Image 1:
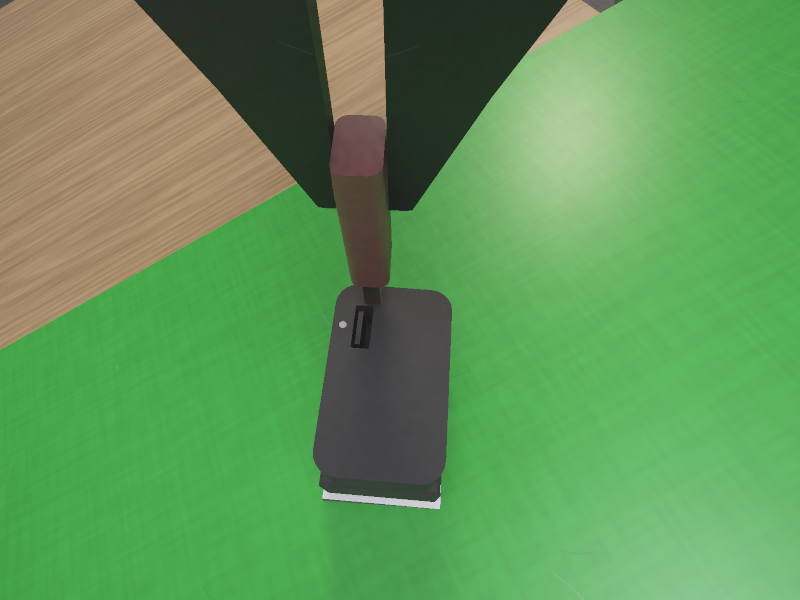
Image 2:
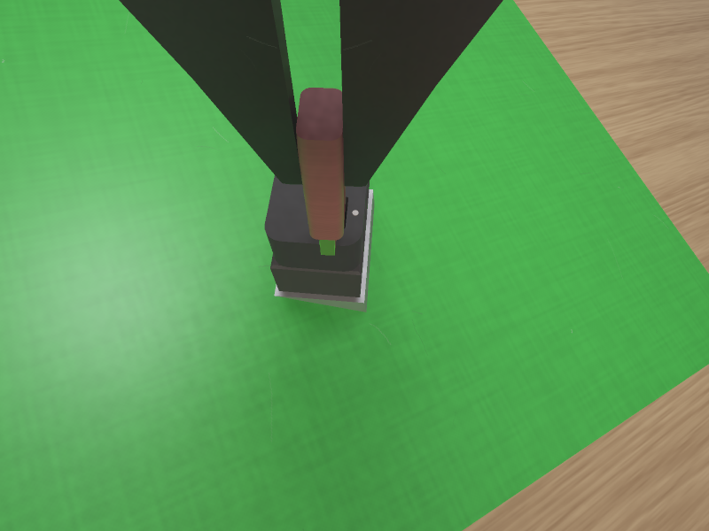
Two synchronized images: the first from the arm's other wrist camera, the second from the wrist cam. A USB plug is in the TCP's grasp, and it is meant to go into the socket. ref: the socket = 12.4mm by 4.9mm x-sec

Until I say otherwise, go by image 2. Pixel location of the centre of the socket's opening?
(339, 212)

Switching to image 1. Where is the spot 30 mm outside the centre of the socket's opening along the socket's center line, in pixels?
(353, 271)

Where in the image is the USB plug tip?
(374, 284)

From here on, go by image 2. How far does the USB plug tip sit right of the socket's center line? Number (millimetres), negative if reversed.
-3.9

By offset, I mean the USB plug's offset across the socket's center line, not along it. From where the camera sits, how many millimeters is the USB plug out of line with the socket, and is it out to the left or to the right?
3.9 mm, to the left

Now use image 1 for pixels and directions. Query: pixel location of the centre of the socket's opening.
(362, 326)

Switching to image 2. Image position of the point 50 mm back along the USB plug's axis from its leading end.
(321, 123)

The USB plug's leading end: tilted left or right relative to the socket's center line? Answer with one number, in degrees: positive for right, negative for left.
-1

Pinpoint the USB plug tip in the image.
(329, 238)

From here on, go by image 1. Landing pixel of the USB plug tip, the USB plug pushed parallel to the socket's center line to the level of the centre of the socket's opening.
(374, 288)

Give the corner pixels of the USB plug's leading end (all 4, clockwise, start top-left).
(367, 265), (383, 266), (381, 304), (364, 304)

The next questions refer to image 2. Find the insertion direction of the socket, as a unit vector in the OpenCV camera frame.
[-0.01, 0.44, 0.90]

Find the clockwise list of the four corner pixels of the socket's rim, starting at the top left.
(334, 196), (348, 197), (345, 228), (330, 227)

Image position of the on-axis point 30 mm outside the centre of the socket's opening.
(336, 151)

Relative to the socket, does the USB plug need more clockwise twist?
Yes.

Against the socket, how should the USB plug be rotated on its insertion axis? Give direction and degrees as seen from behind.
Clockwise 3°

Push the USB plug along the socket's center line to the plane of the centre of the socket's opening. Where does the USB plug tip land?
(329, 242)

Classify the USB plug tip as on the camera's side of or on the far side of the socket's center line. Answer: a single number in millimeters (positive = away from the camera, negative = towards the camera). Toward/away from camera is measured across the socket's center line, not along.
-11.2

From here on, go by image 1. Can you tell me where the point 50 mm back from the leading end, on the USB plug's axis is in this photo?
(359, 155)
